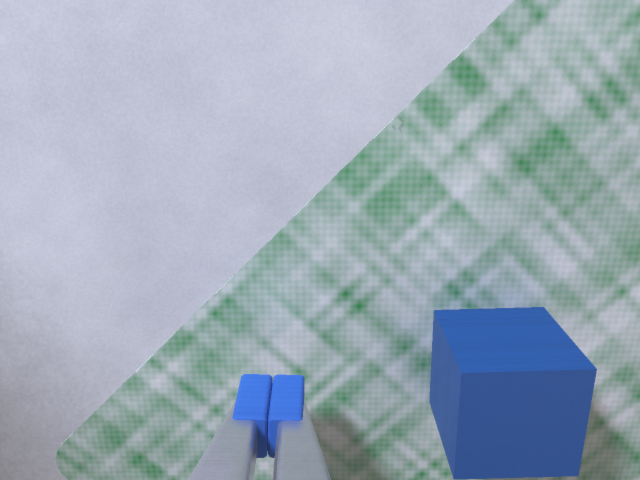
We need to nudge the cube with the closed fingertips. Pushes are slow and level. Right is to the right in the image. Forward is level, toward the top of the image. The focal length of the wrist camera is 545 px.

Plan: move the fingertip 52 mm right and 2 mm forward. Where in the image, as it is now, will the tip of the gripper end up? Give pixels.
(456, 385)

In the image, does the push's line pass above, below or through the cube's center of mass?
Through it

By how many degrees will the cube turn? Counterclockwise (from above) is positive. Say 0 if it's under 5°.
0

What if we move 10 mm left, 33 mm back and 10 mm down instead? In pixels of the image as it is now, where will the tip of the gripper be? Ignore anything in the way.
(248, 458)
